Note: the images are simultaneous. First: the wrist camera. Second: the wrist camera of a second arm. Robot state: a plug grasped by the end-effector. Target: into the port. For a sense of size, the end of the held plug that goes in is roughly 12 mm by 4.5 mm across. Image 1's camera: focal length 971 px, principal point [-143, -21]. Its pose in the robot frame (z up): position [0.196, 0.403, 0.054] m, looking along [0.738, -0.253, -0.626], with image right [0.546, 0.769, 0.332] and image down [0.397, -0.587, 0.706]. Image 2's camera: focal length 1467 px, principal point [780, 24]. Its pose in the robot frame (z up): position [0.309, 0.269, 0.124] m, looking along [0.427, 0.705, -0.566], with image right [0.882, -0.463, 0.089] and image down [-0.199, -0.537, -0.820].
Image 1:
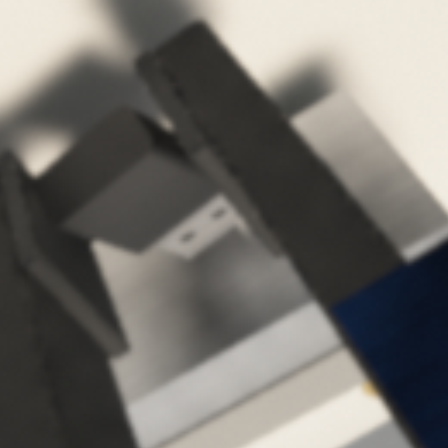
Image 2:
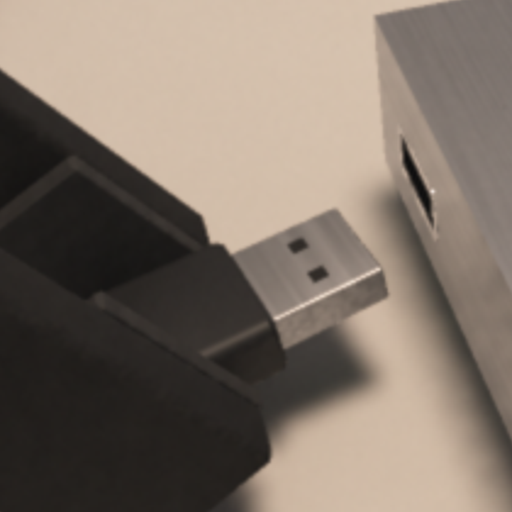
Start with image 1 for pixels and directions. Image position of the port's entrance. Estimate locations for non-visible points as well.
[286, 200]
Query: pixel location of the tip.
[214, 219]
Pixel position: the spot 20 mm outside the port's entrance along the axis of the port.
[251, 163]
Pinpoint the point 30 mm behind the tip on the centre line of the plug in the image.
[92, 168]
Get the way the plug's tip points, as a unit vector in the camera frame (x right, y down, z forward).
[0.70, 0.35, 0.62]
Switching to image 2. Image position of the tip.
[362, 251]
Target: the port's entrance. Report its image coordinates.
[417, 180]
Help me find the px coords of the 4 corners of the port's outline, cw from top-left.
[400, 130], [432, 198], [434, 233], [403, 164]
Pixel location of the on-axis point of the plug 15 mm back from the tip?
[226, 315]
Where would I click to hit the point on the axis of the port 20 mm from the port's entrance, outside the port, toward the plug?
[235, 225]
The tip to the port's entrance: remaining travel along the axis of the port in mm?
8.6 mm
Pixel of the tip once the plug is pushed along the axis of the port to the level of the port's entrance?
[440, 230]
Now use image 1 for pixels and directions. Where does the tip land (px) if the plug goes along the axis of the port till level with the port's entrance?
[231, 232]
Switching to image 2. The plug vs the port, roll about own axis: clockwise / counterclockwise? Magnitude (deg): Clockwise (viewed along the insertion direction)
Counterclockwise, 2°
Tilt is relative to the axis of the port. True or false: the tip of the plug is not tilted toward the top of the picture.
False
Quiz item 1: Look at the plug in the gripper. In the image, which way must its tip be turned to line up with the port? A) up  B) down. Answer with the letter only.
B
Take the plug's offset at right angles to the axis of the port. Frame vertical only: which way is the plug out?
Toward the bottom
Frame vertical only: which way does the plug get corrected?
Toward the top
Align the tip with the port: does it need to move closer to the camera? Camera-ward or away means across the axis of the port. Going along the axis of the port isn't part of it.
No
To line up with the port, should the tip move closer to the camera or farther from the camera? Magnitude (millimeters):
Farther, 6.5 mm
